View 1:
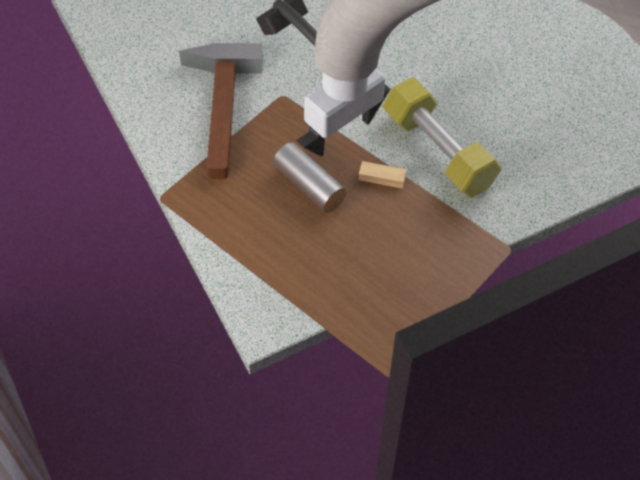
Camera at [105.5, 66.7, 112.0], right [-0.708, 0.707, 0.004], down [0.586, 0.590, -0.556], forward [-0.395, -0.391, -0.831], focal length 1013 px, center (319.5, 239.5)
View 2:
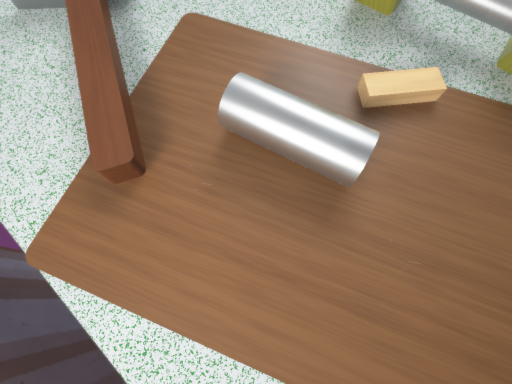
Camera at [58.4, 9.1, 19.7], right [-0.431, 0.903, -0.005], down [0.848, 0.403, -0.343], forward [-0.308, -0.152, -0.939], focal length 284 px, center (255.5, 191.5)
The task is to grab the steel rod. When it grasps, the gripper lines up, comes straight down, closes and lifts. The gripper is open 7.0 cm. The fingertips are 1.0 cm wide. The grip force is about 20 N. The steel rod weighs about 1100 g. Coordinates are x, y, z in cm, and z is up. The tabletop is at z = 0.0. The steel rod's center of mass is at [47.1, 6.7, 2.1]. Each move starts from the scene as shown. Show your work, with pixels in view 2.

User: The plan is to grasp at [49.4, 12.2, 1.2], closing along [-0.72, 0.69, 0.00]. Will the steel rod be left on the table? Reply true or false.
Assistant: Open fingertips: [307, 208] and [398, 174]
Their height above the table: 1.2 cm
Way in: clear.
The fingers overlap it by 2.1 cm from their tips.
They meet a corner or a slope.
That's too steep for friction to hold.
Answer: true

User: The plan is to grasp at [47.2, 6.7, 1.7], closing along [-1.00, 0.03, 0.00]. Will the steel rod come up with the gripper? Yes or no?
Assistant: Open fingertips: [273, 171] and [313, 97]
Their height above the table: 1.7 cm
Way in: clear.
The fingers overlap it by 2.5 cm from their tips.
Width at the pads: 4.1 cm
Once gripped, the pads press on it head-on.
Weight: about 1100 g
Center of mass: [295, 129], 0.0 cm horizontally from the middle of where it's gripped
The pads can hold that.
Answer: Yes
